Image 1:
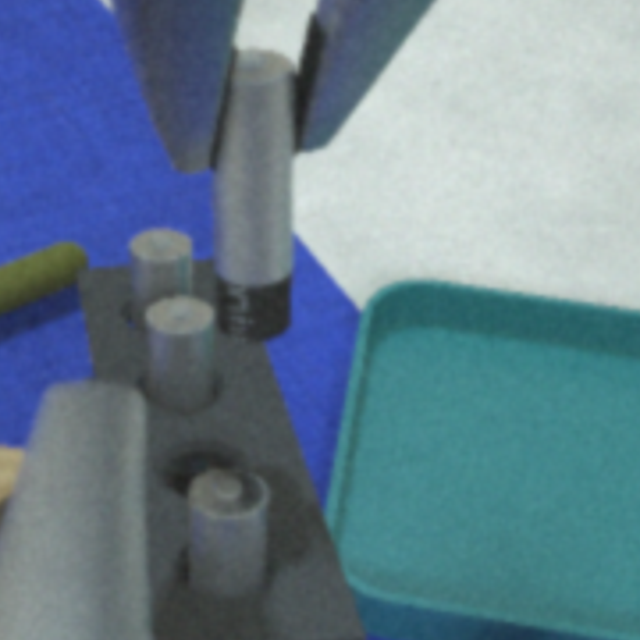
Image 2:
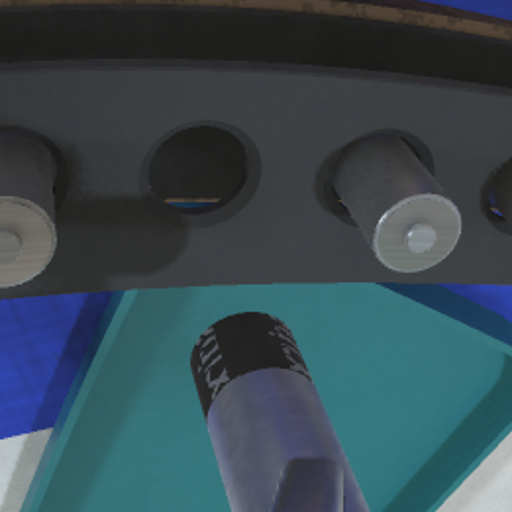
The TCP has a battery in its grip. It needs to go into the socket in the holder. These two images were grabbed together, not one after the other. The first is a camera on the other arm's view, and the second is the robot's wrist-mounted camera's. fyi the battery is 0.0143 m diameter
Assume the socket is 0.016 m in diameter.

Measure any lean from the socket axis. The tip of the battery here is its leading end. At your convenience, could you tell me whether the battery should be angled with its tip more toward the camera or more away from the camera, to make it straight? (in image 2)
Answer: Toward
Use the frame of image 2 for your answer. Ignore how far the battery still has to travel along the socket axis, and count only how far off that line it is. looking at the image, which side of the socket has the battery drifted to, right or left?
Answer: left
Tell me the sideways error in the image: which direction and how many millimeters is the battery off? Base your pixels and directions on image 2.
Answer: Left, 3 mm
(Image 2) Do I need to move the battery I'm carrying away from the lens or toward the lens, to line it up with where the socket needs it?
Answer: I need to move it toward the lens.
